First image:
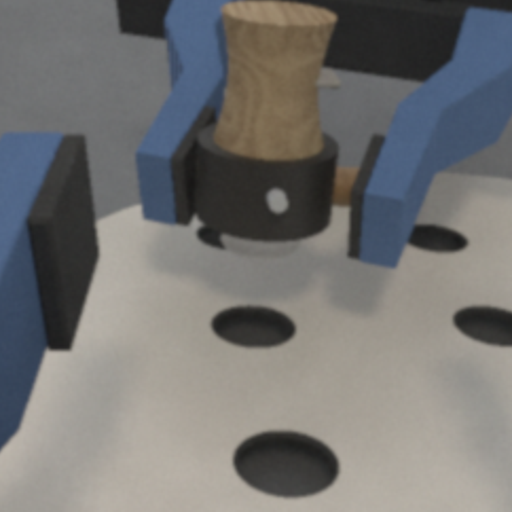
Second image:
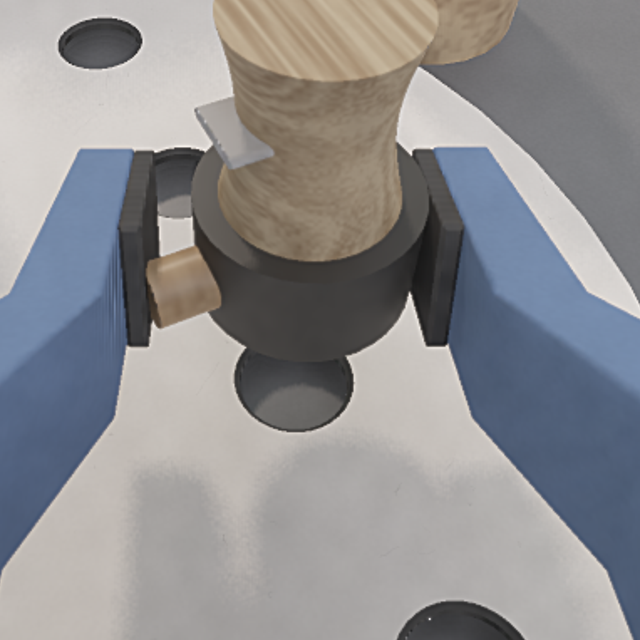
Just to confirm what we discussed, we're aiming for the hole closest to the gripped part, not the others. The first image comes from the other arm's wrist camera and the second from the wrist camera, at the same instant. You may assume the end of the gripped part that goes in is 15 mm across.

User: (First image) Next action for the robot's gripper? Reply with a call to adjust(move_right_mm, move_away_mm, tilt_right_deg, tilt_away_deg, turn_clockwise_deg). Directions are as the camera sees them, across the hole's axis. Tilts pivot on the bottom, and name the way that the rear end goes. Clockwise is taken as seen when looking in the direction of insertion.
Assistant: adjust(0.0, 0.0, 0, 0, 0)
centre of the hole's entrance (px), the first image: [253, 325]
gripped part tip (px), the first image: [260, 243]
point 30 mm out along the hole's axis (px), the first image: [265, 186]
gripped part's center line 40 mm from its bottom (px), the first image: [276, 38]
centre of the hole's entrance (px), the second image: [293, 378]
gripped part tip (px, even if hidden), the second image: [299, 302]
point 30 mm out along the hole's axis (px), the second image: [304, 242]
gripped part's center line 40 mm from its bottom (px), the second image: [321, 49]
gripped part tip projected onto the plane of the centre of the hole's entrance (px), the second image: [293, 378]
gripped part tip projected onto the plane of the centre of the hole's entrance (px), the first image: [253, 326]
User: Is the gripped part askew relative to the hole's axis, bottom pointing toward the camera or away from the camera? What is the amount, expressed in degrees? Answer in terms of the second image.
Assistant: 0°
